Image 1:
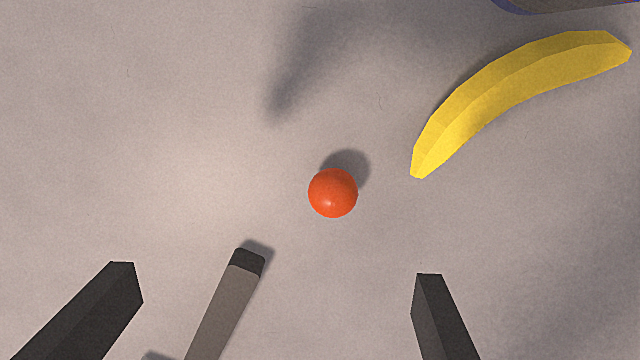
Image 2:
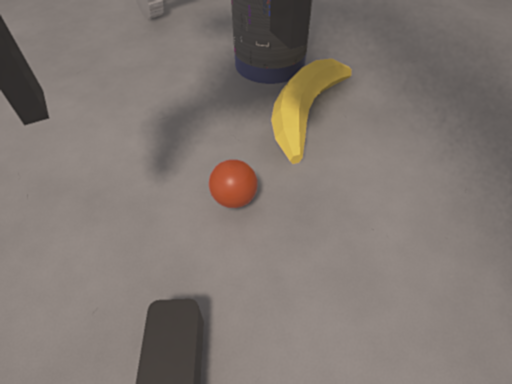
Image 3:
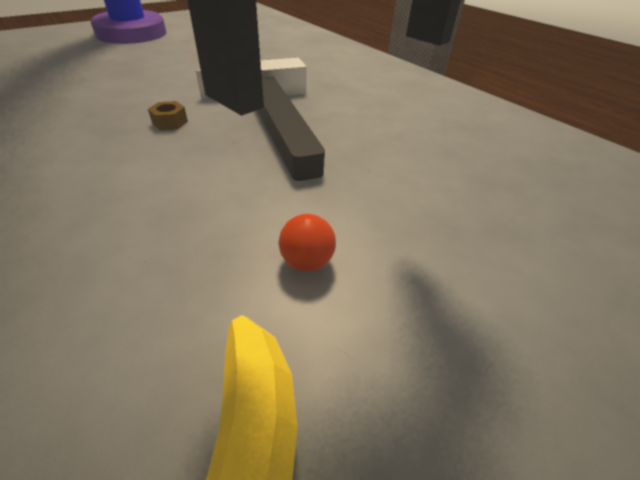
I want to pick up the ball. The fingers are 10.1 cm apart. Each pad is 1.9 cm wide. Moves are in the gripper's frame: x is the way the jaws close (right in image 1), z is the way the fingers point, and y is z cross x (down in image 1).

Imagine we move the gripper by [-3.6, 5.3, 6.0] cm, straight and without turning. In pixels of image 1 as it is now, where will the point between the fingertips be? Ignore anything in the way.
[234, 284]

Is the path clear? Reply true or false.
true

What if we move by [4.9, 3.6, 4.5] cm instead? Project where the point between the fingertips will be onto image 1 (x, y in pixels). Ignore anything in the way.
[382, 286]

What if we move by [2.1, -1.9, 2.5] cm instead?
[334, 211]
